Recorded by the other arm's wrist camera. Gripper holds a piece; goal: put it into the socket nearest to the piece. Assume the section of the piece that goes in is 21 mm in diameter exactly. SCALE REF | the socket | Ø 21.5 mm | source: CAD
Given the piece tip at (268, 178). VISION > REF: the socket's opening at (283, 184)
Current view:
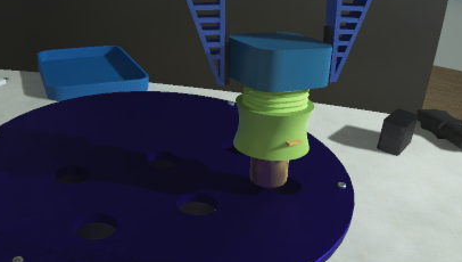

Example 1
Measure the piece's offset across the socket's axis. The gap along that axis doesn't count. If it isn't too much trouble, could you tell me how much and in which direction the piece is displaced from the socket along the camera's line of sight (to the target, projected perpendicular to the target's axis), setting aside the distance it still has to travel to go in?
6.8 mm toward the camera
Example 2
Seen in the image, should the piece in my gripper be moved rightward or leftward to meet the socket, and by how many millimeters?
Rightward, 9.1 mm
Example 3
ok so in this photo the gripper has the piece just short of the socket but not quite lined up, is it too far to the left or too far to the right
too far to the left
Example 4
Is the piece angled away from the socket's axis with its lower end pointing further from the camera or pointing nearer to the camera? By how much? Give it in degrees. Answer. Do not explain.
Nearer, 1°
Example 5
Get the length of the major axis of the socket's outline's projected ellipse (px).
37 px
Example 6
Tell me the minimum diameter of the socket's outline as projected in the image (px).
18 px
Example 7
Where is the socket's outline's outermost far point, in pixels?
(284, 175)
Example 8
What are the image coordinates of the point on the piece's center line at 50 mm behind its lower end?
(275, 93)
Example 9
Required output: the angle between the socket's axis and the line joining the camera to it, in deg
60°
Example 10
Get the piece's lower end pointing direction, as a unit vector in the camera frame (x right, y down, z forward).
[-0.08, 0.89, 0.44]
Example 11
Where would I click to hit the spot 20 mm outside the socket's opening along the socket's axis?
(288, 154)
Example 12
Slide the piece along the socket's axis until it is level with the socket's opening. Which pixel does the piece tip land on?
(266, 187)
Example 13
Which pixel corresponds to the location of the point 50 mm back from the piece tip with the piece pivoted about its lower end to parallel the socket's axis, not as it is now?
(280, 94)
